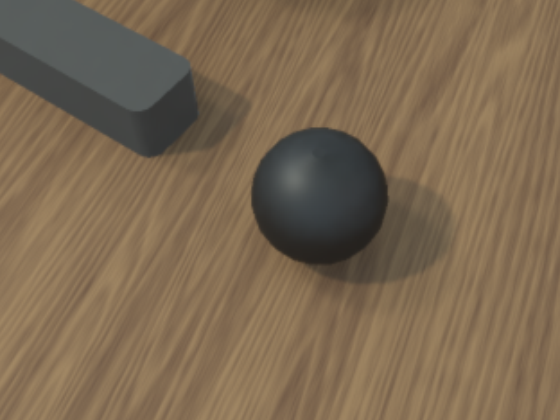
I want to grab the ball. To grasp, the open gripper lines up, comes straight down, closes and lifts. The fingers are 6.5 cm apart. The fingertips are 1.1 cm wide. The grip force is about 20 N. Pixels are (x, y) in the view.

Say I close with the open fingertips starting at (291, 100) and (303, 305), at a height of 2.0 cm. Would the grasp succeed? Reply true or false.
true
